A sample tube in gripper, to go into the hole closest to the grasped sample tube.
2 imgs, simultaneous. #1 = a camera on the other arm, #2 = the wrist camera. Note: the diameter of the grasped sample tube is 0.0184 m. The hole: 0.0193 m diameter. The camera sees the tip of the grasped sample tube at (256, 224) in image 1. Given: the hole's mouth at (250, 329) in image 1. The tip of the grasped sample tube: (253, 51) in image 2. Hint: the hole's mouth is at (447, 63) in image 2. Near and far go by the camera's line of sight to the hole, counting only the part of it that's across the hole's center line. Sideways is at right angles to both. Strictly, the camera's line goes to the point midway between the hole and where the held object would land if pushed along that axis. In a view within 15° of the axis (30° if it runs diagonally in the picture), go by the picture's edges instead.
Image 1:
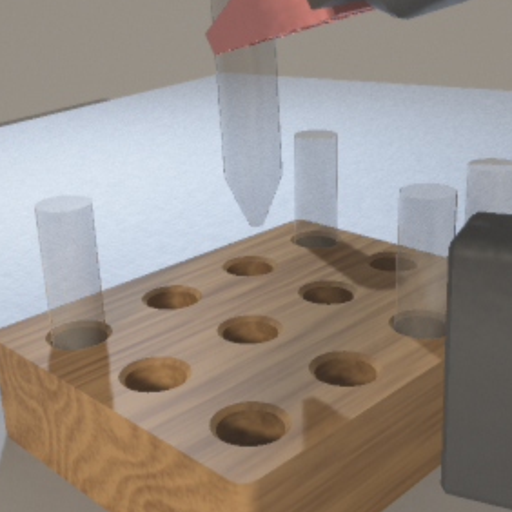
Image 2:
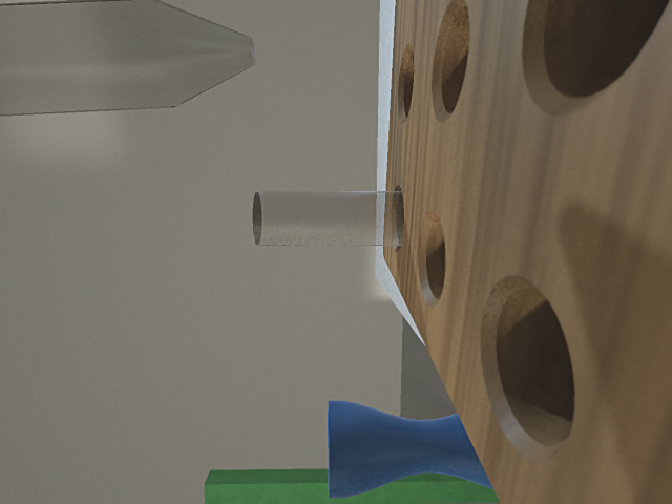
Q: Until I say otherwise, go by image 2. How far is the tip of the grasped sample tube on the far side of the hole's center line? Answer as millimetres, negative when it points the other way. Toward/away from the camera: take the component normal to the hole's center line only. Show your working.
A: Image 2: leading end at (253, 51), hole at (447, 63)
Image 1: leading end at (256, 224), hole at (250, 329)
Let g be the gap along the axis, d the offset away from image 2's camera, and s the offset downward in image 2
s ≈ -1.6 mm
In image 2 it looks 35.7 mm out along the axis: 0.96 g + 0.29 d = 35.7
In image 1 it looks 3.3 mm across the axis (right is positive): -0.57 d - 0.82 s = 3.3
Solving: g = 38.2 mm, d = -3.5 mm
Final answer: -3.5
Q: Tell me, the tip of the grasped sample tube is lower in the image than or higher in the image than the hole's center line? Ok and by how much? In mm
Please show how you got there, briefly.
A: Leading end at (253, 51), hole at (447, 63)
Gap along the axis ≈ 38.3 mm
Pushed straight in, it lands at (454, 53)
Its miss has a component of 9.5 px toward the top of the picture
Scale that way ≈ 5.77 px/mm
Offset = 9.5 / 5.77 = 1.6 mm
Final answer: higher, 1.6 mm
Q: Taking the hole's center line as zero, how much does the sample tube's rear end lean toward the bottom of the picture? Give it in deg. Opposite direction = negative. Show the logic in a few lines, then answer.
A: Leading end at (253, 51)
30 mm back along its center line: (92, 58)
If it were straight, that would be at (92, 49)
The difference has a component of 9.6 px toward the bottom of the picture
At about 6.2 px/mm, that's 9.6 / 6.2 = 1.5 mm
Its rear end leans asin(1.5 / 30) = 3° that way, so its leading end points toward the top of the picture
Final answer: 3
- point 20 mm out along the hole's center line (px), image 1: (248, 274)
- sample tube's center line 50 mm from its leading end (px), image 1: (246, 69)
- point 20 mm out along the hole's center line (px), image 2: (348, 62)
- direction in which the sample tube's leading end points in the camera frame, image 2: [1.00, -0.06, 0.02]
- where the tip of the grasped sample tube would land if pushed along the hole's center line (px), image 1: (260, 331)
